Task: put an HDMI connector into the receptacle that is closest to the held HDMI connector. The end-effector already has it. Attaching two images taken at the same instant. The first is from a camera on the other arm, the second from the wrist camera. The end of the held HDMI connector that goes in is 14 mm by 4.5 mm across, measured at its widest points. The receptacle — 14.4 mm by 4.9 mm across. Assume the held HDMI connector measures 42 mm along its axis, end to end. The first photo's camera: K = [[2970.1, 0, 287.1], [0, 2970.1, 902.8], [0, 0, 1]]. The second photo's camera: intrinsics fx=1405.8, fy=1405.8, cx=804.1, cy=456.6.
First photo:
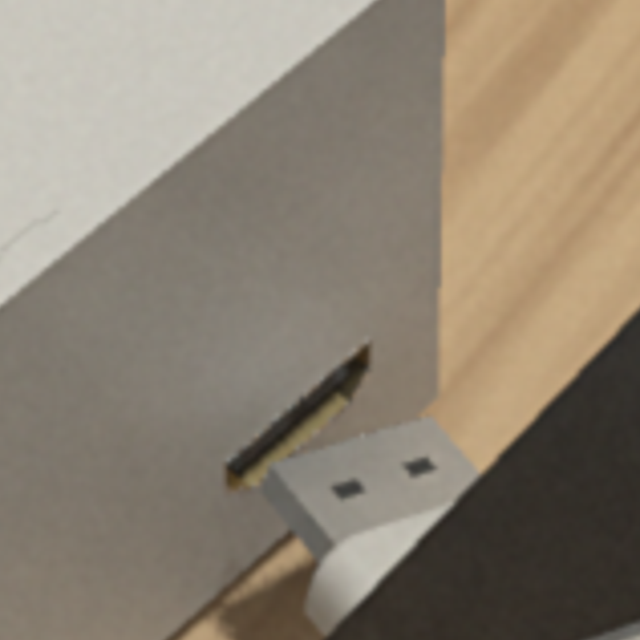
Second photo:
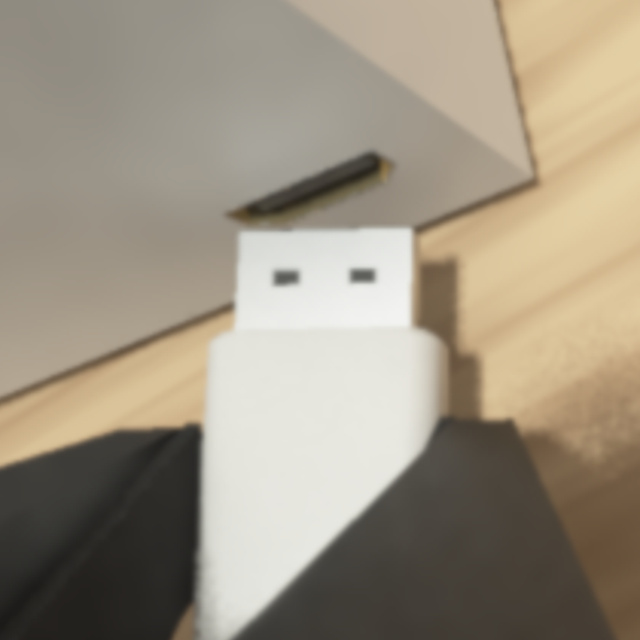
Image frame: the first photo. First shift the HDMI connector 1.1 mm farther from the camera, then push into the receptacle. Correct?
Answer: Not yet. That move goes the wrong way. Tilt the HDMI connector's back end 11 degrees up in the image and 7 degrees farther from the camera, pivoting on its tip. Turn it 19 degrees counterclockwise, as seen from its back end. Move the HDMI connector 1.1 mm closer to the camera. Then guide it straight in.
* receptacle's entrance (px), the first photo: (299,423)
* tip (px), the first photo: (341,460)
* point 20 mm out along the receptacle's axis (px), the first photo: (513,585)
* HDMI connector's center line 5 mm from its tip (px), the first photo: (381,508)
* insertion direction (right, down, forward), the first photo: [-0.72, -0.60, 0.34]
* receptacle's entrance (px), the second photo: (316,193)
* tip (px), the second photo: (334,236)
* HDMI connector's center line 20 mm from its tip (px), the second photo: (326,471)
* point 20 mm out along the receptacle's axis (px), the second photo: (357,415)
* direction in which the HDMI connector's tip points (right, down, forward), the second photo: [-0.03, -0.98, 0.20]
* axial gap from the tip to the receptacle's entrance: 3.8 mm
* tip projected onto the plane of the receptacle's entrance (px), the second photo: (327,196)
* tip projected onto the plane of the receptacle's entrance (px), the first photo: (302,430)

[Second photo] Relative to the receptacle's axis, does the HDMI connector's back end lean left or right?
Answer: left
